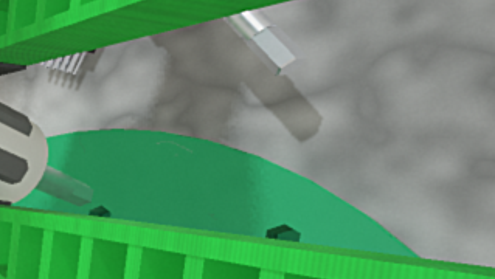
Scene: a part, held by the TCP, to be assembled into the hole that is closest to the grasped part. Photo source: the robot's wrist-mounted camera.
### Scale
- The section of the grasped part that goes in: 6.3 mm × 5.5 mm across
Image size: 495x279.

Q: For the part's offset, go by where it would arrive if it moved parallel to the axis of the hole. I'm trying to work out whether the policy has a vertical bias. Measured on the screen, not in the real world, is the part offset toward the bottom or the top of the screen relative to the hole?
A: Top
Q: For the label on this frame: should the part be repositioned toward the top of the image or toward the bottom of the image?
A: Bottom
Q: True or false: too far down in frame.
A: False
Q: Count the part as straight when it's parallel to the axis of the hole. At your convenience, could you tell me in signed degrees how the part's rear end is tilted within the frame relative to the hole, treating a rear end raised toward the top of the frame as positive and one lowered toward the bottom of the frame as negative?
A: +3°
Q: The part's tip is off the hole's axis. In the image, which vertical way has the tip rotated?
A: Down
